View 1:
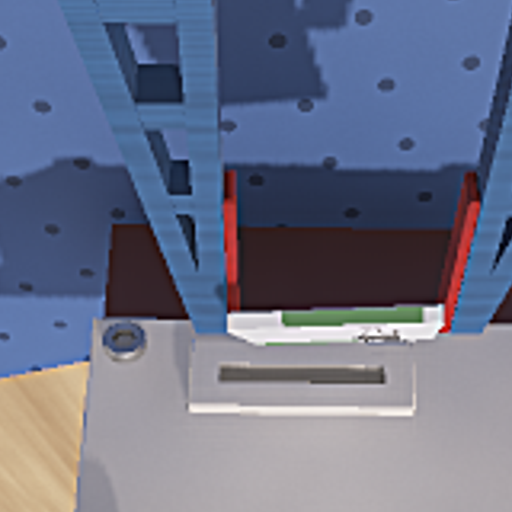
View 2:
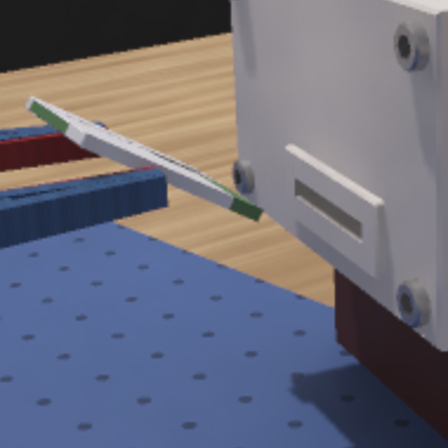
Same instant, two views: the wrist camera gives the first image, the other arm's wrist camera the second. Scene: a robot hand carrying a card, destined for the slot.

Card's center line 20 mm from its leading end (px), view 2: x=121, y=149
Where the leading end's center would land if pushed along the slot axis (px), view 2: x=311, y=179
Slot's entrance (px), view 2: x=326, y=208
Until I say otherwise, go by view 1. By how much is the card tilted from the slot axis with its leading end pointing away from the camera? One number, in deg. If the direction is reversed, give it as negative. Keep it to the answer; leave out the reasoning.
+32
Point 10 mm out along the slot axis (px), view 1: x=303, y=335
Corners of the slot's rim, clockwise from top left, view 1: x=219, y=363, x=384, y=365, x=385, y=384, x=218, y=381
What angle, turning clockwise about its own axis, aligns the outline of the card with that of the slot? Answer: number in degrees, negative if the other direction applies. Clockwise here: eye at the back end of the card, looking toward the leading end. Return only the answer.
+1
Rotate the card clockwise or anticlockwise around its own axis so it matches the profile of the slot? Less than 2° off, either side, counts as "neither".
neither
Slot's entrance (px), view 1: x=302, y=373
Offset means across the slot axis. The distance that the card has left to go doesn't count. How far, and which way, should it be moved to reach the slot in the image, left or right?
6 mm left
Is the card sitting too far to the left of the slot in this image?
No
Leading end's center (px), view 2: x=225, y=194
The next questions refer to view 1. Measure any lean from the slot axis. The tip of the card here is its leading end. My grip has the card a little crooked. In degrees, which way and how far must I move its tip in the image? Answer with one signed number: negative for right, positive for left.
3°
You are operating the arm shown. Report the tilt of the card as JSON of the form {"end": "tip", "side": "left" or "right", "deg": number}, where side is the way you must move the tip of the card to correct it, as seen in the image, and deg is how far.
{"end": "tip", "side": "left", "deg": 3}
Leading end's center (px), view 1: x=345, y=334
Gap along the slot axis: 15 mm
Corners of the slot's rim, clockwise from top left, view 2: x=294, y=177, x=361, y=223, x=362, y=243, x=295, y=196
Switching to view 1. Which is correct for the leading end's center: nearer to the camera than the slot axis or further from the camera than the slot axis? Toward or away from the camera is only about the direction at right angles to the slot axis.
Nearer
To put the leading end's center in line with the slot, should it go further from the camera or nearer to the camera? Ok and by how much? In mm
3 mm further
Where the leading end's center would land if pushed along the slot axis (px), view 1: x=338, y=392
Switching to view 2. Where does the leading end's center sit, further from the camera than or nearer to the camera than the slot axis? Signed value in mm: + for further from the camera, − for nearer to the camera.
+4
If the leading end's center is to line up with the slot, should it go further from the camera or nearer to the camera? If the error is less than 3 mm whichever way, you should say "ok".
Nearer
